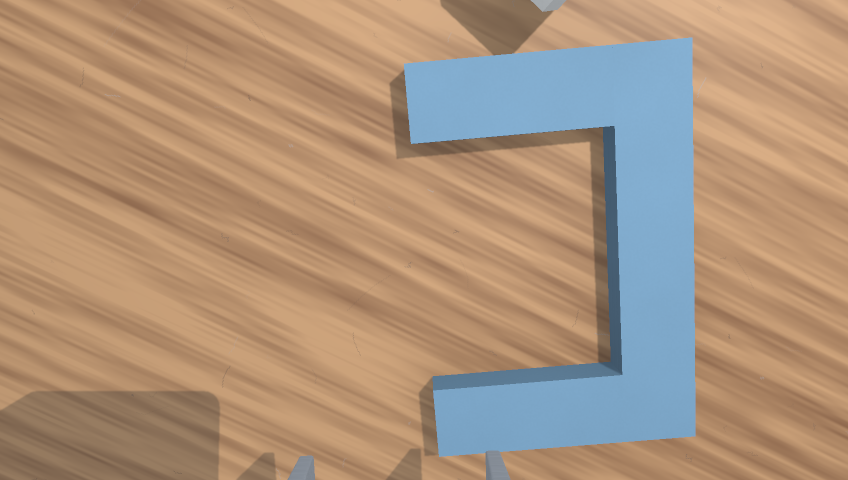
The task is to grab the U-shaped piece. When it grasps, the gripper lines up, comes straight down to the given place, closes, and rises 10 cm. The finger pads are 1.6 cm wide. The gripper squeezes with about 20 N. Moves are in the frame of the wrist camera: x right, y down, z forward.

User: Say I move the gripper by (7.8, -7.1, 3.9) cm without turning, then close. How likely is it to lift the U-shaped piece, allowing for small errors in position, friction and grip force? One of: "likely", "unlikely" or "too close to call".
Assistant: too close to call
